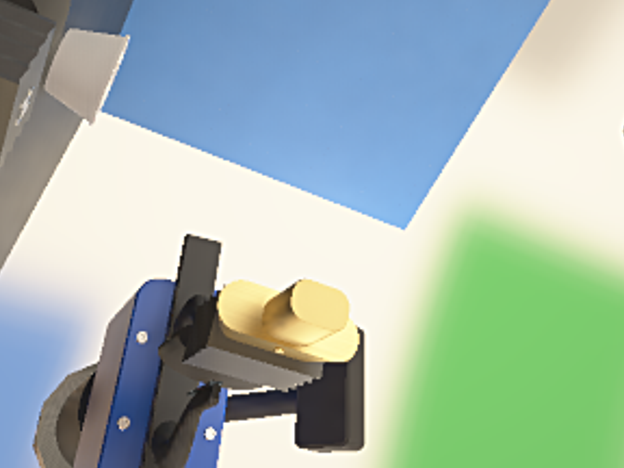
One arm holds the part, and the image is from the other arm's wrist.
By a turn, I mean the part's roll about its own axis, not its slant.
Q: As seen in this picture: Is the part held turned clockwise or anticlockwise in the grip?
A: clockwise
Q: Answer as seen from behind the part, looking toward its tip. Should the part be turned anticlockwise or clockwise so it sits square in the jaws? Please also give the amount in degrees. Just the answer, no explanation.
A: clockwise, 6 degrees
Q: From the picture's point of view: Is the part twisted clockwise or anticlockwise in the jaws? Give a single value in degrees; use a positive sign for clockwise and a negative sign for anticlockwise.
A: 6
